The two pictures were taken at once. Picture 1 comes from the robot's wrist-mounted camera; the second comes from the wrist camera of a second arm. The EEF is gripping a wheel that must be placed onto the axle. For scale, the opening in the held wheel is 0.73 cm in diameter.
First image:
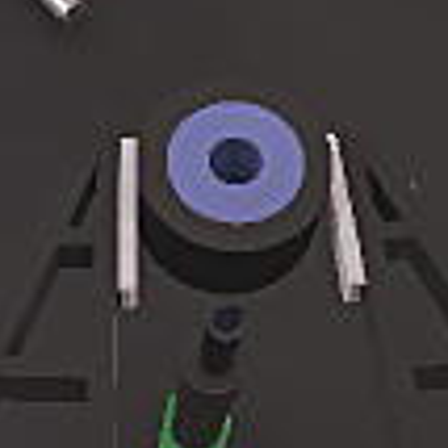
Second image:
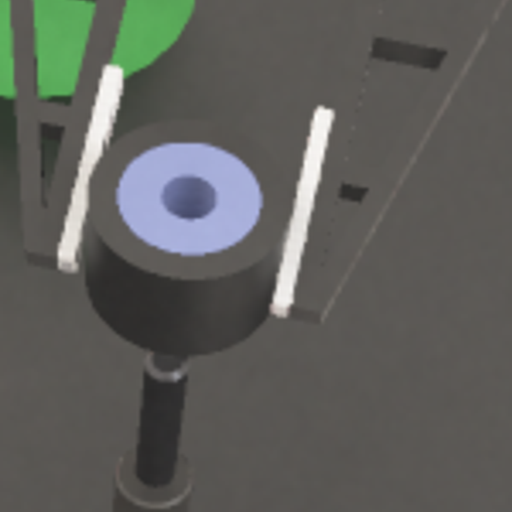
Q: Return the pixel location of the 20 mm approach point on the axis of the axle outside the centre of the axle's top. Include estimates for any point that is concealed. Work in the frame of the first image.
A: (236, 284)
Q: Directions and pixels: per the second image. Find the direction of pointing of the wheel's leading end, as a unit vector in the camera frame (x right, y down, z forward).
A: [-0.04, 0.45, 0.89]
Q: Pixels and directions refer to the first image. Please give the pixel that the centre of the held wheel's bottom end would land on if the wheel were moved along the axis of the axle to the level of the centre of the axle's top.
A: (214, 272)
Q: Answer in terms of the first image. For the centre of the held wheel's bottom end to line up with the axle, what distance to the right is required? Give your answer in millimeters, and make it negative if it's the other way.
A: 3.9
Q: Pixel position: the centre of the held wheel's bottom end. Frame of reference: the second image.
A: (181, 281)
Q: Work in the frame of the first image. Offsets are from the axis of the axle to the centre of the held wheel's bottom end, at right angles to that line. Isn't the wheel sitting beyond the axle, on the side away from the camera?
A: Yes
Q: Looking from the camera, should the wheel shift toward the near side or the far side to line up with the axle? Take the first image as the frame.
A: Near side
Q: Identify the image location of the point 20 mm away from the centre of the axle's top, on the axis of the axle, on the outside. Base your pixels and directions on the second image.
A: (177, 271)
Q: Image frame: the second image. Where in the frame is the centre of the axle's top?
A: (167, 360)
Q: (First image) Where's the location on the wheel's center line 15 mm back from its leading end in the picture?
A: (234, 167)
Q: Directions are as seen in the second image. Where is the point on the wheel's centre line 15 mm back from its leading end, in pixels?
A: (188, 207)
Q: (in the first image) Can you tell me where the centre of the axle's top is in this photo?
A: (226, 320)
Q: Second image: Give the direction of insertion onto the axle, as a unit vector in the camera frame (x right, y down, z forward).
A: [-0.06, 0.49, 0.87]
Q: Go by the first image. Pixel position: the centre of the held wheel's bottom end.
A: (226, 213)
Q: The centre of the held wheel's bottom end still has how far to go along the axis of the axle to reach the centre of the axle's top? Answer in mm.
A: 28.0 mm
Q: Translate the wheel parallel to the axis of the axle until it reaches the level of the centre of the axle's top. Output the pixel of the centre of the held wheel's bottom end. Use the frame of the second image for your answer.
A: (166, 406)
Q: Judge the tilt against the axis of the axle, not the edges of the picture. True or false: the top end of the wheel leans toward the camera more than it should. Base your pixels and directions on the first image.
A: False
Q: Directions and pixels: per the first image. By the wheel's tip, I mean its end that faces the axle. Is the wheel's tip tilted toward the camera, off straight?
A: Yes.
